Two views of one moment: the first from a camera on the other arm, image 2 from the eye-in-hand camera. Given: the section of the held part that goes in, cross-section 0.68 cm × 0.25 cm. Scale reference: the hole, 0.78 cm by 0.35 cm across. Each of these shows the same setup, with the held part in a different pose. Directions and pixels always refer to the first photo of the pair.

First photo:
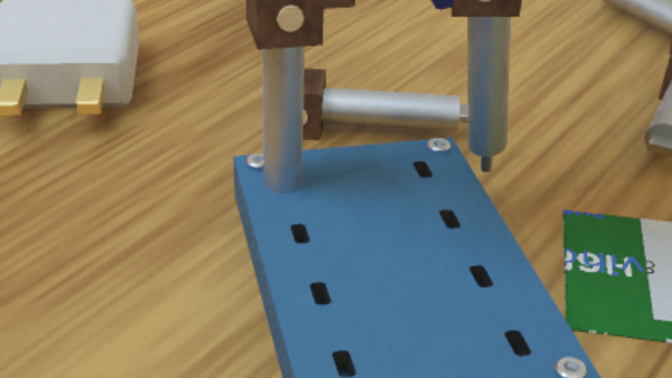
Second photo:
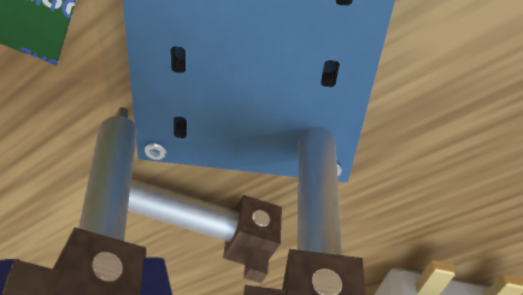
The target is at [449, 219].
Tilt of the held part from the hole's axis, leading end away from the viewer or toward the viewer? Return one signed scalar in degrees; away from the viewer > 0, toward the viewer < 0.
7.6
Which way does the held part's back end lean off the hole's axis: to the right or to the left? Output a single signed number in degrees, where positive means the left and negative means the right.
6.9
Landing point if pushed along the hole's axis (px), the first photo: [485, 173]

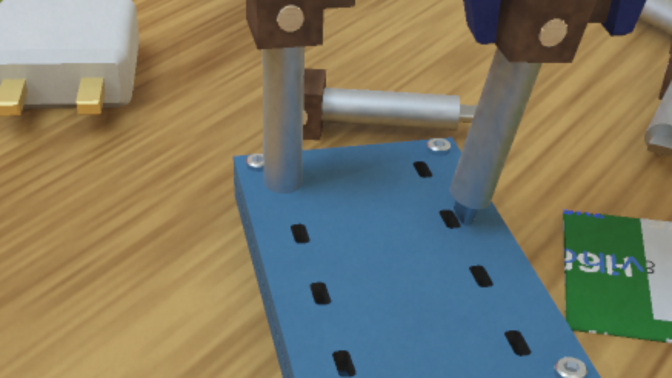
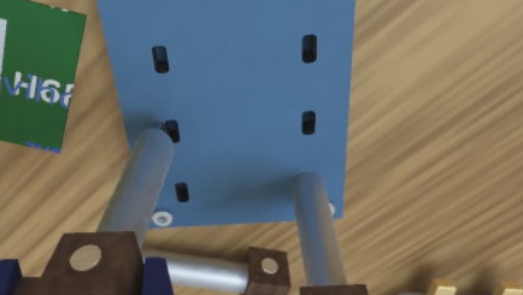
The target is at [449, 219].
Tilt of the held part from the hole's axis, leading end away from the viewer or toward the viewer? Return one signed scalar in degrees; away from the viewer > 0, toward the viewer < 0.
1.8
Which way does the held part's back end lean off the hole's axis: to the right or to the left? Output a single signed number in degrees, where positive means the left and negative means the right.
-9.1
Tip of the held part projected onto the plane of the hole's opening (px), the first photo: [461, 220]

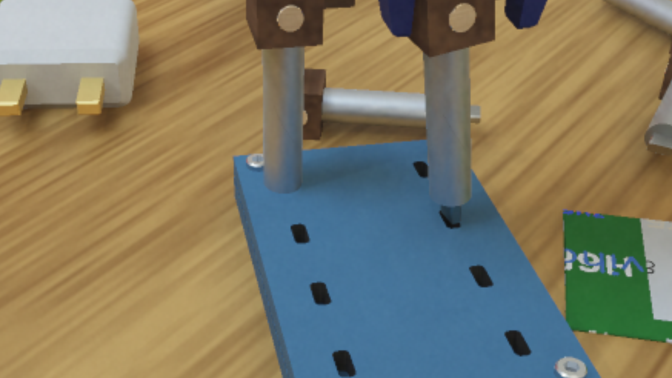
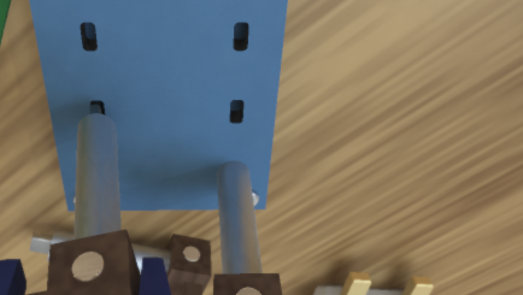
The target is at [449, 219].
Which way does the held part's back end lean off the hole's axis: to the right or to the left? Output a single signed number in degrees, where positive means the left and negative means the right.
7.9
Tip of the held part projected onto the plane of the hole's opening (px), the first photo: [450, 219]
